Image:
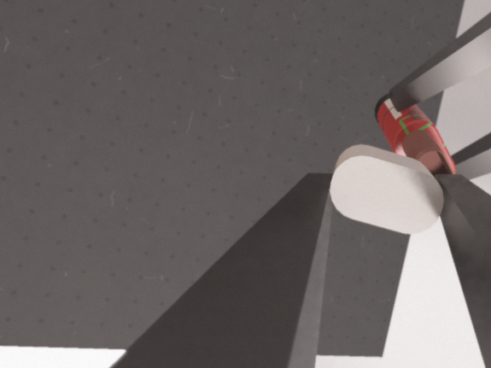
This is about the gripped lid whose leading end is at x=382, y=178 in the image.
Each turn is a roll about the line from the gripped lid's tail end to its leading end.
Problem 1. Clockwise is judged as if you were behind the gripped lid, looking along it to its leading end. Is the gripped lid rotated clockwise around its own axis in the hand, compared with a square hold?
Yes

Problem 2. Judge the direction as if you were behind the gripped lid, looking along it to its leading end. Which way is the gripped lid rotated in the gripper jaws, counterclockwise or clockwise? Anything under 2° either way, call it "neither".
Clockwise

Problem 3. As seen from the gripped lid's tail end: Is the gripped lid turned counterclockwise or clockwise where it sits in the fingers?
Clockwise
